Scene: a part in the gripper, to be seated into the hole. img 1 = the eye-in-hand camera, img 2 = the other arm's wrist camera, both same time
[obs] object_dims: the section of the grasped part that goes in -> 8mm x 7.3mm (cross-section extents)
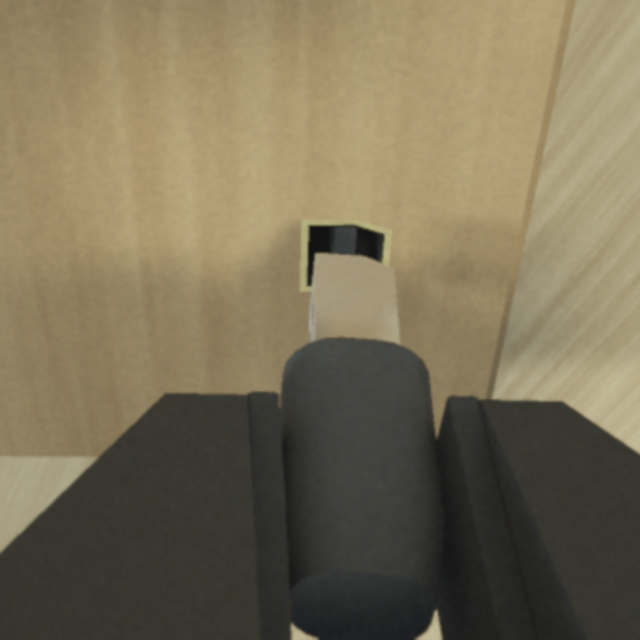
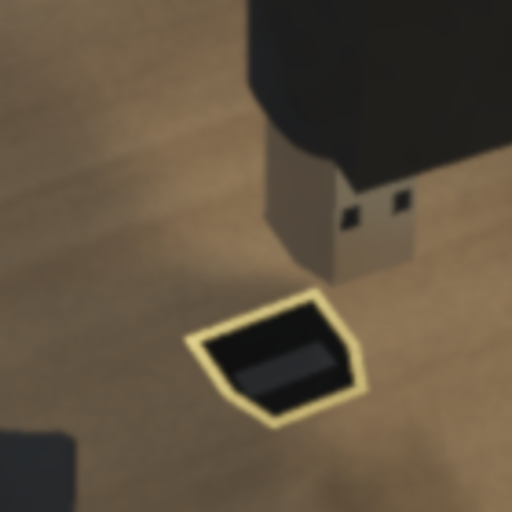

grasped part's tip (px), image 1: (351, 285)
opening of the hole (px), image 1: (345, 255)
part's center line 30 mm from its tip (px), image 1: (359, 571)
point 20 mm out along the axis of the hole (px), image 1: (361, 405)
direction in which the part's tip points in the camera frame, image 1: [0.09, -0.63, 0.77]
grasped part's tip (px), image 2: (346, 239)
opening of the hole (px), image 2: (285, 361)
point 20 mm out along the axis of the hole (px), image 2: (297, 139)
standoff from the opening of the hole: 9.0 mm
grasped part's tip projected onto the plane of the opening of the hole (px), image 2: (339, 336)
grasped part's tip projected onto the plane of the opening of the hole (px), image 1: (344, 224)
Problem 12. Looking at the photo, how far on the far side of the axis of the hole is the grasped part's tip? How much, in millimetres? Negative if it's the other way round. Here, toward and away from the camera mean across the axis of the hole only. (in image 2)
2.5
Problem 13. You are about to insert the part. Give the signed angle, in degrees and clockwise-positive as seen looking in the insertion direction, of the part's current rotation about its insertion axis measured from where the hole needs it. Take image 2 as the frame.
+3.0°
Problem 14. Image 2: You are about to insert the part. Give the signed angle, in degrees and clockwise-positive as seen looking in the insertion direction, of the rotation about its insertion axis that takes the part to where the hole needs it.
-3.0°
